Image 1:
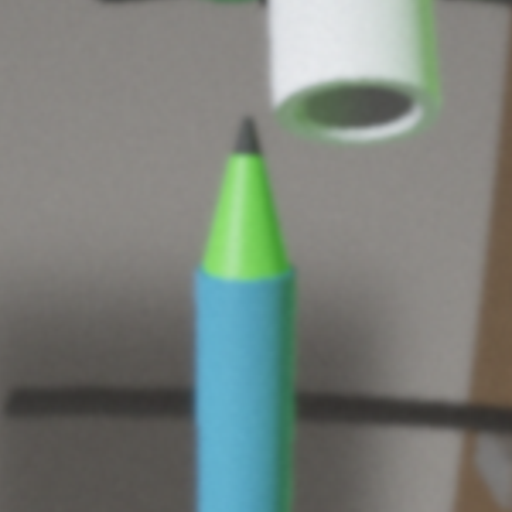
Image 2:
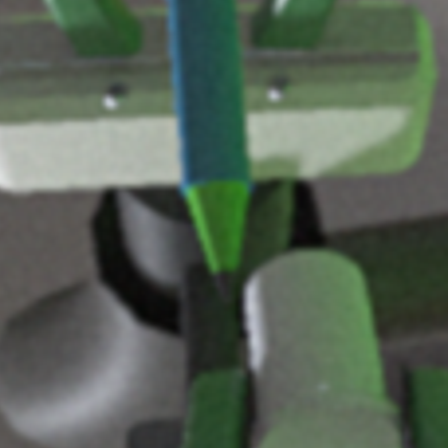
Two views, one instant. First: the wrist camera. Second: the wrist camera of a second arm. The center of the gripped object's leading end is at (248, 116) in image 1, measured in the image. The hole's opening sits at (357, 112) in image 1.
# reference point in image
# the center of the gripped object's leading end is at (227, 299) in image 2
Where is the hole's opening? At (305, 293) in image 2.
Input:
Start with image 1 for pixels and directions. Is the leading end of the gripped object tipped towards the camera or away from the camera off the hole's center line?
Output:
towards
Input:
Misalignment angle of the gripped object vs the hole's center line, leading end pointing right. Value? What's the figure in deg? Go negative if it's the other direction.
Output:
3
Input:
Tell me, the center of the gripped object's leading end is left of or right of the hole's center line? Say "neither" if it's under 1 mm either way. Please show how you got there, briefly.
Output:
Leading end at (248, 116), hole at (357, 112)
Gap along the axis ≈ 1.2 mm
Pushed straight in, it lands at (247, 104)
Its miss has a component of 109.4 px left
Scale that way ≈ 11.72 px/mm
Offset = 109.4 / 11.72 = 9.3 mm
Final answer: left
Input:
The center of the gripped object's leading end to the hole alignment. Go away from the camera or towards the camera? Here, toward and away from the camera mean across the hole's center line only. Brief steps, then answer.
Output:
Image 1: leading end at (248, 116), hole at (357, 112)
Image 2: leading end at (227, 299), hole at (305, 293)
Let g be the gap along the axis, d the offset away from image 1's camera, and s the offset to the right in image 1
s ≈ -9.3 mm
In image 1 it looks -0.1 mm out along the axis: 0.9 g + 0.44 d + 0.02 s = -0.1
In image 2 it looks 0.6 mm out along the axis: 0.73 g + 0.68 d - 0.13 s = 0.6
Solving: g = 1.1 mm, d = -2.1 mm
Final answer: away
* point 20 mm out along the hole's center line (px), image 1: (367, 323)
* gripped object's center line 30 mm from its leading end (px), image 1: (245, 429)
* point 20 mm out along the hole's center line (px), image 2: (289, 184)
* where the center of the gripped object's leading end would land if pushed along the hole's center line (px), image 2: (228, 306)
